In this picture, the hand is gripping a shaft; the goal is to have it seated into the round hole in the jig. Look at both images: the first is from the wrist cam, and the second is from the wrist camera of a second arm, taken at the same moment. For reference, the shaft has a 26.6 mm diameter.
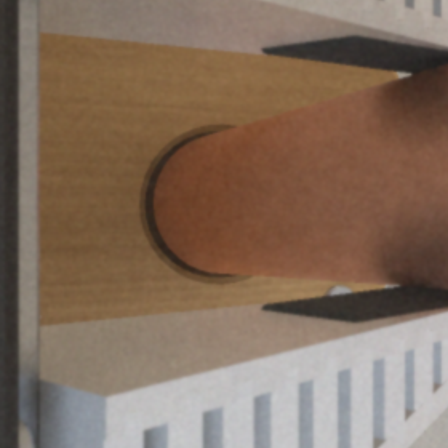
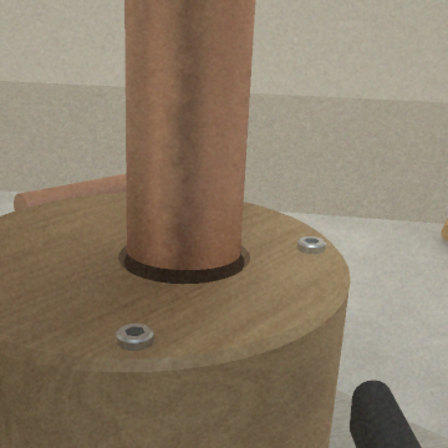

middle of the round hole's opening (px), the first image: (222, 204)
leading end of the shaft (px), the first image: (223, 203)
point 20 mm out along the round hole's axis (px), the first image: (254, 203)
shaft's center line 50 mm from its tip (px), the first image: (342, 190)
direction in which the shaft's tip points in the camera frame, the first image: [-0.56, 0.06, 0.83]
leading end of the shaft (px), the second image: (183, 250)
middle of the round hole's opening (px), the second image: (184, 255)
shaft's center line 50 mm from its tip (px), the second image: (189, 19)
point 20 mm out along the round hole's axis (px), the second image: (184, 172)
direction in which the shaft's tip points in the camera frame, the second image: [-0.04, 0.92, 0.39]
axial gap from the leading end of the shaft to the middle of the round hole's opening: 1.3 mm
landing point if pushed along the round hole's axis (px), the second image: (183, 255)
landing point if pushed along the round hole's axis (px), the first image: (222, 203)
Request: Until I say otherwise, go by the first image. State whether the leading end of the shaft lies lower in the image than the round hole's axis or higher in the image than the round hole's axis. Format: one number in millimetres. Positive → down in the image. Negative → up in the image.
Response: -0.1
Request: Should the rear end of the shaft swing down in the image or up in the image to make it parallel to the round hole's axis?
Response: down
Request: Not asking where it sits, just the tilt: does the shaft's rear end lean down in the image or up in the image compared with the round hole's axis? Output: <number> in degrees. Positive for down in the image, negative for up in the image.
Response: -2
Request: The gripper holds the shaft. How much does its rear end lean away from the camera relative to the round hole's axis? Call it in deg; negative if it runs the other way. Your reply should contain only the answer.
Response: +4
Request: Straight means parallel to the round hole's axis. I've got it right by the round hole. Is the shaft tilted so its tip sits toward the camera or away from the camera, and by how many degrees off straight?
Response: Tip toward the camera, 4°
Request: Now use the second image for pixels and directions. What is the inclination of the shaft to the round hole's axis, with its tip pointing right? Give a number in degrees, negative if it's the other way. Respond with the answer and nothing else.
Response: -1
